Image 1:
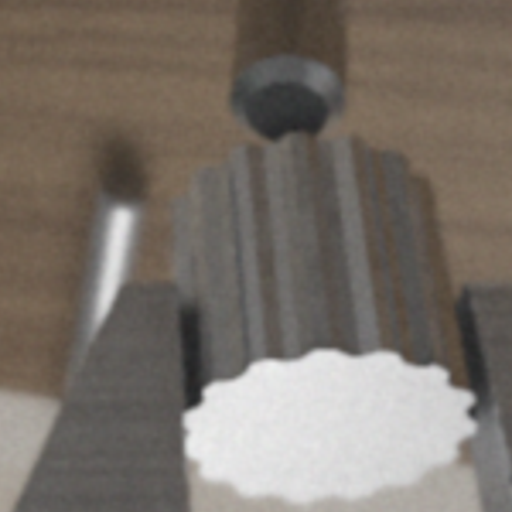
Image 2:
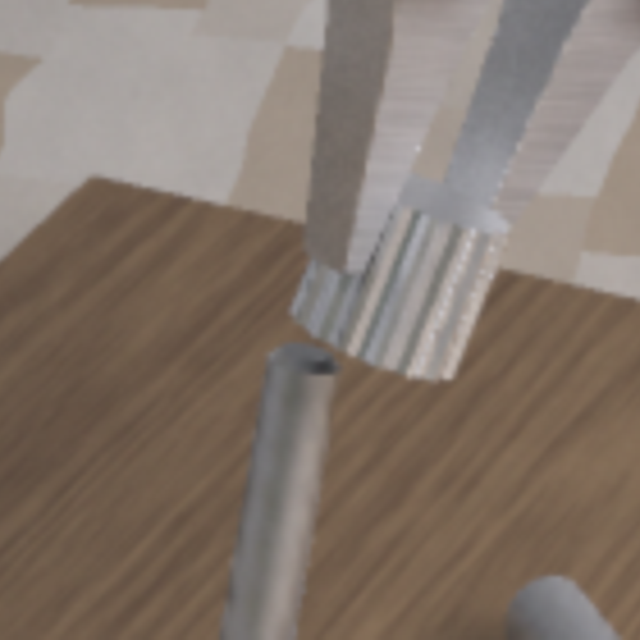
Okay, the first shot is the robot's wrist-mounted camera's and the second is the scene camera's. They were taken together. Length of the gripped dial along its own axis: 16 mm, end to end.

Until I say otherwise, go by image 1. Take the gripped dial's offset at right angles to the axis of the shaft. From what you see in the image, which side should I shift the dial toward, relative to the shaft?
The left

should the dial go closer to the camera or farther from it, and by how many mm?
closer to the camera, 6.8 mm

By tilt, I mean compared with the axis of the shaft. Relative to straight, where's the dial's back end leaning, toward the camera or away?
It's leaning away from the camera.

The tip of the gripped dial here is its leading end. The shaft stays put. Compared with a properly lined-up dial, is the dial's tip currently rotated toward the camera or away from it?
The tip is rotated 9° toward the camera.

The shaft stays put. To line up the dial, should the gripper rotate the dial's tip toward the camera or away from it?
Rotate the tip 9° away from the camera.

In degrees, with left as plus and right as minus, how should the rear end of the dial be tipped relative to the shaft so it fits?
+7°

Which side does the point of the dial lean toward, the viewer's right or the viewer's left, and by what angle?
The viewer's left, 7°

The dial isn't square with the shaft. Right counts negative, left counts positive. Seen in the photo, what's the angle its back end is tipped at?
-7°
